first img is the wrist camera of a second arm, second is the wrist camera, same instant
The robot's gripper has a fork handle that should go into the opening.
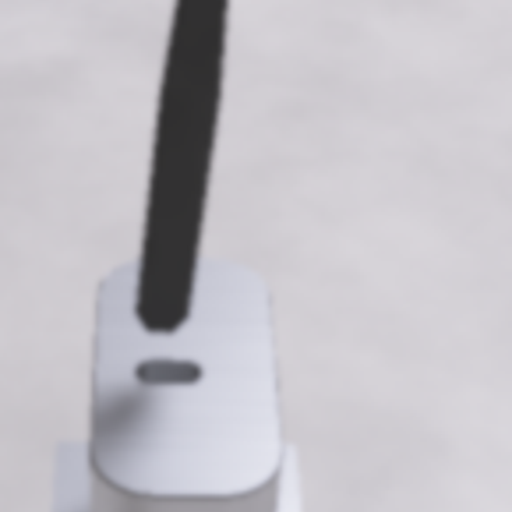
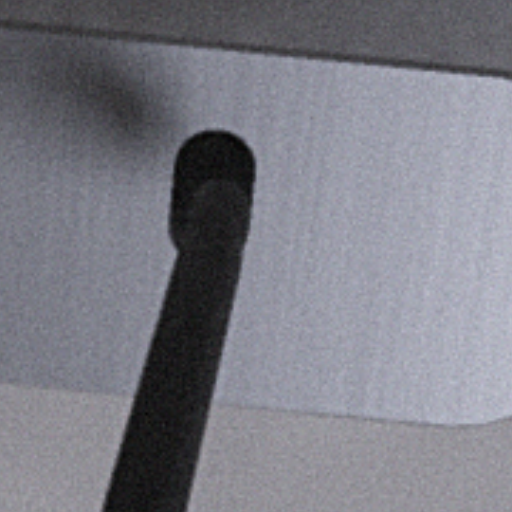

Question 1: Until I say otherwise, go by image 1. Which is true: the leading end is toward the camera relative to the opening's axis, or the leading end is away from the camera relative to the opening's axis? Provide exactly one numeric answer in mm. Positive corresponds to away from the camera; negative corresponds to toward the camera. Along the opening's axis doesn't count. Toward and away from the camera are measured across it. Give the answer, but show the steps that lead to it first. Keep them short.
Image 1: leading end at (160, 328), opening at (168, 372)
Image 2: leading end at (222, 216), opening at (211, 197)
Let g be the gap along the axis, d the offset away from image 1's camera, and s the offset to the right in image 1
s ≈ -1.8 mm
In image 1 it looks 8.0 mm out along the axis: 0.75 g + 0.66 d = 8.0
In image 2 it looks 0.9 mm across the axis (right is positive): 0.99 d - 0.1 s = 0.9
Solving: g = 10.0 mm, d = 0.7 mm
Answer: +0.7

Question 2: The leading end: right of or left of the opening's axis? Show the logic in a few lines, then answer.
Leading end at (160, 328), opening at (168, 372)
Gap along the axis ≈ 10.0 mm
Pushed straight in, it lands at (159, 369)
Its miss has a component of 9.4 px left
Scale that way ≈ 5.35 px/mm
Offset = 9.4 / 5.35 = 1.8 mm
Answer: Left

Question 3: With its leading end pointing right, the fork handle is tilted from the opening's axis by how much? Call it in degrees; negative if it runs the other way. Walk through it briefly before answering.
Leading end at (160, 328)
50 mm back along its center line: (188, 111)
If it were straight, that would be at (165, 94)
The difference has a component of 23.1 px right
At about 6.19 px/mm, that's 23.1 / 6.19 = 3.7 mm
Its tail end leans asin(3.7 / 50) = 4° that way, so its leading end points left
Answer: -4

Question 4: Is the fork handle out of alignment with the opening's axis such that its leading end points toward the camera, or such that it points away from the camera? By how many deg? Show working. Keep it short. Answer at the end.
If it were straight, the fork handle would be seen about 50° from end-on
It's seen about 45° from end-on
Its tail end leans 50 - 45 = 5° toward the camera, so its leading end points away from the camera
Answer: Away, 5 degrees

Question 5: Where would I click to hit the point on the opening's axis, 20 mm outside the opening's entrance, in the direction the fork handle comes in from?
(171, 288)

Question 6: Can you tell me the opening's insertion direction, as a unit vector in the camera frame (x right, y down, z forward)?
[-0.01, 0.70, 0.71]

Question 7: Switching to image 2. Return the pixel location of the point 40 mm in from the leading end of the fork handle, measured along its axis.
(163, 441)

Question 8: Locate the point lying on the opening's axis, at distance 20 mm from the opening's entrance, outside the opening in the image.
(210, 276)

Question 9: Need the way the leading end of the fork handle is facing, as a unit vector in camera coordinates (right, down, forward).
[0.12, -0.39, 0.91]

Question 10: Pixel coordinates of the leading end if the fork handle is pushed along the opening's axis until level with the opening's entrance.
(222, 179)

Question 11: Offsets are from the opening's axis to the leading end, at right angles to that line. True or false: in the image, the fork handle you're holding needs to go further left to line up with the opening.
True

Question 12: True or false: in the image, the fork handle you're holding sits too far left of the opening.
False

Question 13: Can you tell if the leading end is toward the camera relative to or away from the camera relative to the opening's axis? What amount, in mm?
Toward, 1.7 mm
